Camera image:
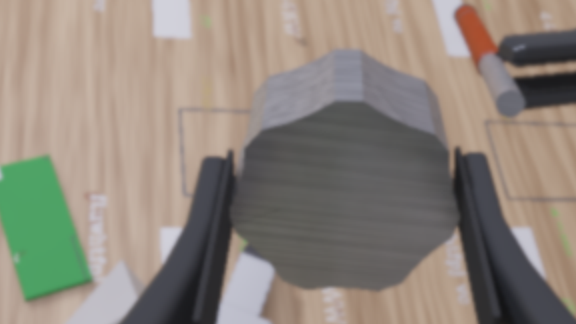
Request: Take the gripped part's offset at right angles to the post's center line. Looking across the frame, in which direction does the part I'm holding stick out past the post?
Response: To the left.
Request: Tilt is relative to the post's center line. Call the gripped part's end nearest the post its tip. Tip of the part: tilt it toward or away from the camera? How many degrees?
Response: Away, 12°
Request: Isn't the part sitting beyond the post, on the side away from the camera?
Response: No
